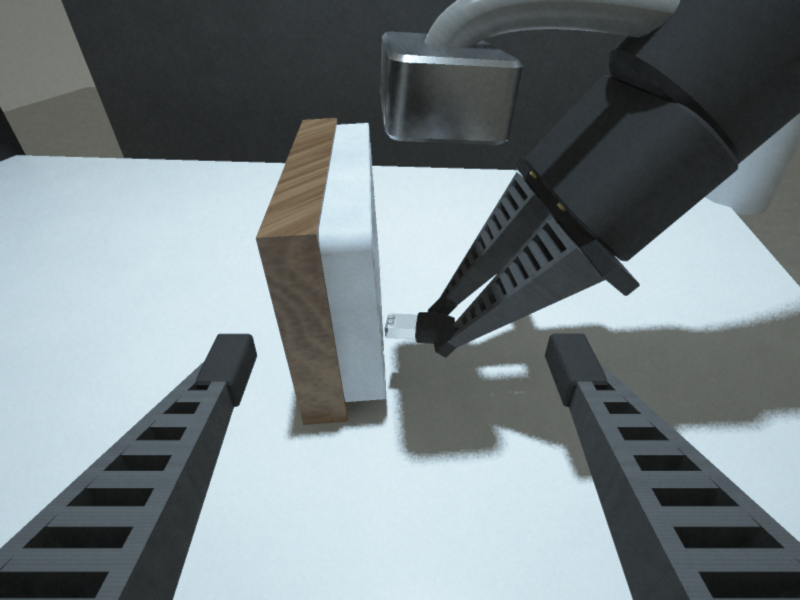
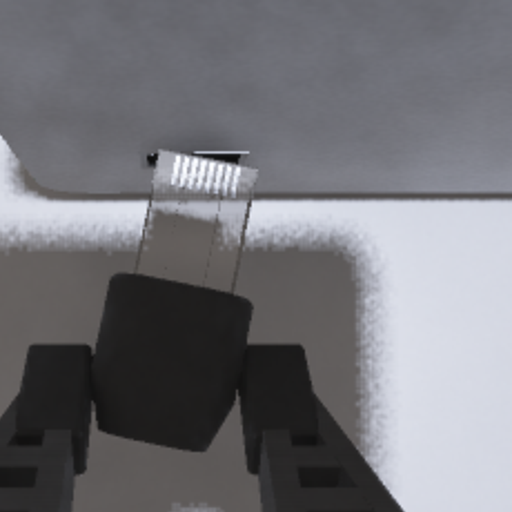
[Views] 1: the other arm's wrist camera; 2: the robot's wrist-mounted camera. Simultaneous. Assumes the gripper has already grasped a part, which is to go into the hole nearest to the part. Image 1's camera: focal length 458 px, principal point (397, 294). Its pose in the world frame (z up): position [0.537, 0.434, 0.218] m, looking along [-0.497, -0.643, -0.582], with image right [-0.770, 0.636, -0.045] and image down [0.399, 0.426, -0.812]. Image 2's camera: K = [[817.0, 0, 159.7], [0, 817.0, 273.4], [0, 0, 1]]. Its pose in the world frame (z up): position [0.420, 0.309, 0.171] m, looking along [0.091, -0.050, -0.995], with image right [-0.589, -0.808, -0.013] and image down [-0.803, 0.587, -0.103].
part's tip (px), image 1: (386, 325)
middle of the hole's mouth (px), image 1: (382, 340)
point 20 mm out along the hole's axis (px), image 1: (422, 337)
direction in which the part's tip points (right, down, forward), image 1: [-0.99, -0.05, 0.14]
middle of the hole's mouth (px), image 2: (193, 160)
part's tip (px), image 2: (207, 164)
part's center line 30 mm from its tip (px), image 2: (157, 413)
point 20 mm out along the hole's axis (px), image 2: (193, 314)
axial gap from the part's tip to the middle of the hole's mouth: 0.0026 m
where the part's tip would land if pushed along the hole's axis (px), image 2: (207, 143)
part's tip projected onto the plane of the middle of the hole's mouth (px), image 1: (381, 325)
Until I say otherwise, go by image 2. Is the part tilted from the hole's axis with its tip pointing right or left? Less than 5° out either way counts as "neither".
right
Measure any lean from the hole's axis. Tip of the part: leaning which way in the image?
Right
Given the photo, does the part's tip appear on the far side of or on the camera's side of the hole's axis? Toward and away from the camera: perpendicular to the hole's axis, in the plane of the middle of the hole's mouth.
camera's side
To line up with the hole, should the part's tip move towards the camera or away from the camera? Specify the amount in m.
away, 0.0083 m
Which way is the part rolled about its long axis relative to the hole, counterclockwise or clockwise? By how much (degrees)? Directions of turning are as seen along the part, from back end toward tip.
clockwise, 1°
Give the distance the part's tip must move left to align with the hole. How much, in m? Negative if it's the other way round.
0.0018
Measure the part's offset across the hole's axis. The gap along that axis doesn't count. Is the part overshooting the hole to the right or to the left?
right
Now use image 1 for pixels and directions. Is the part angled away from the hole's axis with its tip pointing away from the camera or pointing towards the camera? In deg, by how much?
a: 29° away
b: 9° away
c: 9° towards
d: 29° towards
b
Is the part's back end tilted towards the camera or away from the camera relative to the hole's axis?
towards
